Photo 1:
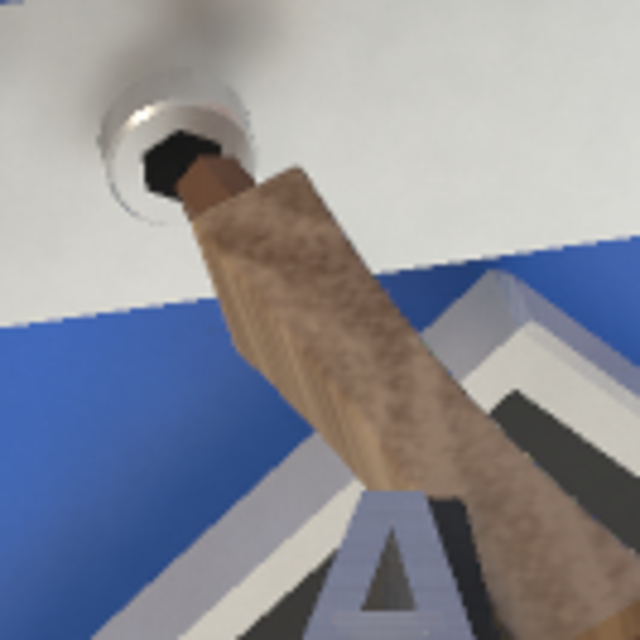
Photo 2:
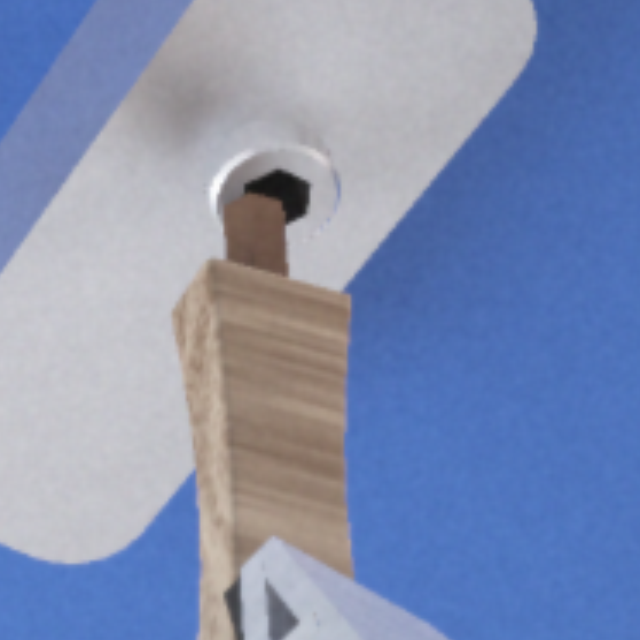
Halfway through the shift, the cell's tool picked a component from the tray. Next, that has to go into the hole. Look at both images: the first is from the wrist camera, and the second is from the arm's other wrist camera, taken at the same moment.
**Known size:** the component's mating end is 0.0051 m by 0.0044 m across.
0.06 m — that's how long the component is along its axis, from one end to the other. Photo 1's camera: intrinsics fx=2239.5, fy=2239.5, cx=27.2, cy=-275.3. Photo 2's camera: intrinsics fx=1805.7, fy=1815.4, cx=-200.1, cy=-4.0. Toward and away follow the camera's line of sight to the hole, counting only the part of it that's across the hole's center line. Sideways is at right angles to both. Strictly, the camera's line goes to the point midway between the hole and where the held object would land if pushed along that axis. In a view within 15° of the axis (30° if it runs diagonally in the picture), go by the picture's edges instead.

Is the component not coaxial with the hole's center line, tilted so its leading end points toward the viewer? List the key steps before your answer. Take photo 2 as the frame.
If it were straight, the component would be seen about 37° from end-on
It's seen about 49° from end-on
Its rear end leans 49 - 37 = 12° away from the viewer, so its leading end points toward the viewer
=> Yes

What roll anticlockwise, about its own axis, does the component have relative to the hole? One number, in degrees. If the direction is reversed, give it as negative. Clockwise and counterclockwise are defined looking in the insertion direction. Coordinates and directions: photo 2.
12

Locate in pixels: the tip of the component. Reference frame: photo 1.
[209, 185]

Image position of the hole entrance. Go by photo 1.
[182, 166]

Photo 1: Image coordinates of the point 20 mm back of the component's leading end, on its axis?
[351, 362]

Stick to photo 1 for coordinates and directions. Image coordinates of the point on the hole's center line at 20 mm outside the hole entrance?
[233, 366]

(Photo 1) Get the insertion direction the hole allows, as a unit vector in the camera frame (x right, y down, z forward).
[-0.08, -0.39, 0.92]

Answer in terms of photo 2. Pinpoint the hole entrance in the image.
[276, 199]

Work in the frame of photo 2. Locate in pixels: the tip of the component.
[254, 213]

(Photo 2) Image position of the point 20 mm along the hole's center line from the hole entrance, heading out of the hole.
[334, 368]

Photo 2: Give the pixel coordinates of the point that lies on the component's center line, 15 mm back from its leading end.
[263, 372]

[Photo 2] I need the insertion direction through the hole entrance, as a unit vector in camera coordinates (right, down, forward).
[0.03, -0.47, 0.88]

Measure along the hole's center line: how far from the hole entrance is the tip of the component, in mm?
0.7 mm

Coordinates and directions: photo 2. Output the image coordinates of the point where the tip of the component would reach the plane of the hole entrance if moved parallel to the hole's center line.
[252, 207]

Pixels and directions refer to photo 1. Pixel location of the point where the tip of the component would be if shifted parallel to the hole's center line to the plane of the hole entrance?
[207, 178]

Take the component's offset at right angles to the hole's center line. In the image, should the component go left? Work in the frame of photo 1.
Yes

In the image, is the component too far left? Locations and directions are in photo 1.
No

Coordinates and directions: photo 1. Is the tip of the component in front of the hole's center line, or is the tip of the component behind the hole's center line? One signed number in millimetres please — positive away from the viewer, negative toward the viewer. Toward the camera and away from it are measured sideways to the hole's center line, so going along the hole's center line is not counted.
1.4

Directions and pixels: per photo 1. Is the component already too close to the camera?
No
